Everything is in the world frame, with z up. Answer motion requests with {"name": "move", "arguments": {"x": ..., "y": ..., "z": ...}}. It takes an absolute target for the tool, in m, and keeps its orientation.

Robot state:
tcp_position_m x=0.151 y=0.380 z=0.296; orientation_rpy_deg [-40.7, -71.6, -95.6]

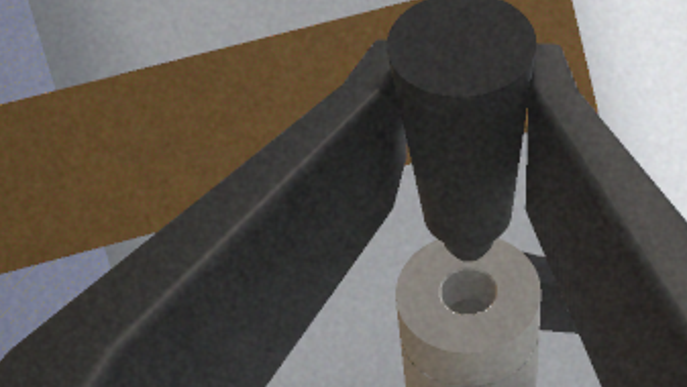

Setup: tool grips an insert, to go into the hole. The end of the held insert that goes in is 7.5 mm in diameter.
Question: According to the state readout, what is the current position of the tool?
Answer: x=0.151 y=0.380 z=0.296
